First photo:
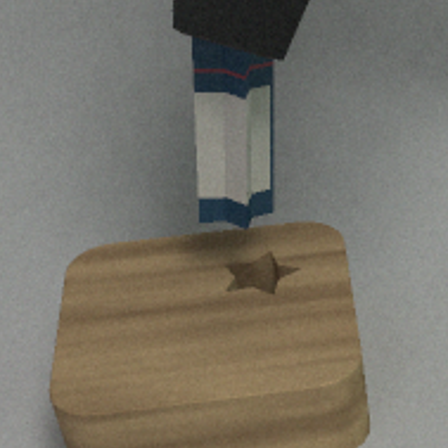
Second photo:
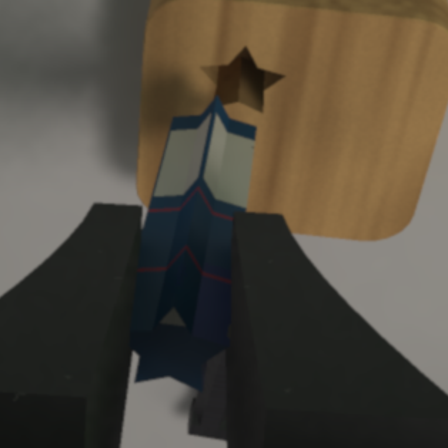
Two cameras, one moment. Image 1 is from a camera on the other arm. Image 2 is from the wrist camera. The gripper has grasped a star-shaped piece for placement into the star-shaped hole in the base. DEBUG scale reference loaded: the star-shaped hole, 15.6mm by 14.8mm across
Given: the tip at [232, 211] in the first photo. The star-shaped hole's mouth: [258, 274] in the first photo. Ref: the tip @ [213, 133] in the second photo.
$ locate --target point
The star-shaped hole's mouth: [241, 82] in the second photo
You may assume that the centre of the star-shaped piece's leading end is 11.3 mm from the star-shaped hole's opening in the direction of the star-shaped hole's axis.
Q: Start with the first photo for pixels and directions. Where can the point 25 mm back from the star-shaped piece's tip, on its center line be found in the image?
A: [229, 77]

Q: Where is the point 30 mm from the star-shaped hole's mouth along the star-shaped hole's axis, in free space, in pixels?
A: [232, 125]

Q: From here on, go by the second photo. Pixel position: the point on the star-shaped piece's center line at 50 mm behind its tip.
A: [174, 332]

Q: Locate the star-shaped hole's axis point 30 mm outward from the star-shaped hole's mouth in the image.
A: [233, 198]

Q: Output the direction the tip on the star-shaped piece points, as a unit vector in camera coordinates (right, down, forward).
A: [0.12, -0.50, 0.86]

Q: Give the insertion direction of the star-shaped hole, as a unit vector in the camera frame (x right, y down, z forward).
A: [0.08, -0.62, 0.78]

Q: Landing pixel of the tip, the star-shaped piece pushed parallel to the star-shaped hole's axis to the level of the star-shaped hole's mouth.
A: [217, 93]

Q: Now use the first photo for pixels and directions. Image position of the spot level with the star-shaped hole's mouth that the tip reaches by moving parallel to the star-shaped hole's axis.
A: [242, 264]

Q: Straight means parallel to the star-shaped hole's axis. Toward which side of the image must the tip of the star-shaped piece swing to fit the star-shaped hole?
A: Right

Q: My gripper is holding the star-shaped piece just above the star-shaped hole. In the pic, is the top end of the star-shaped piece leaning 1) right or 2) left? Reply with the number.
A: 1

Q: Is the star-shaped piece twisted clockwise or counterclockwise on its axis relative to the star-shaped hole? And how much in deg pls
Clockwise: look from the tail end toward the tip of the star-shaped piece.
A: counterclockwise, 2°

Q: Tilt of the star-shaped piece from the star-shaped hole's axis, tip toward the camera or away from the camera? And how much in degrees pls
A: toward, 3°

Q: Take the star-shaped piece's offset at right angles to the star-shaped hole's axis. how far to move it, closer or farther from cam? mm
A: closer, 4.1 mm

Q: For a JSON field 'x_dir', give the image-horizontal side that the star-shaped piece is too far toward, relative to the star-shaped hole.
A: left

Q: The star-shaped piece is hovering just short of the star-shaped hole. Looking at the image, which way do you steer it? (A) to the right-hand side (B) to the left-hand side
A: A
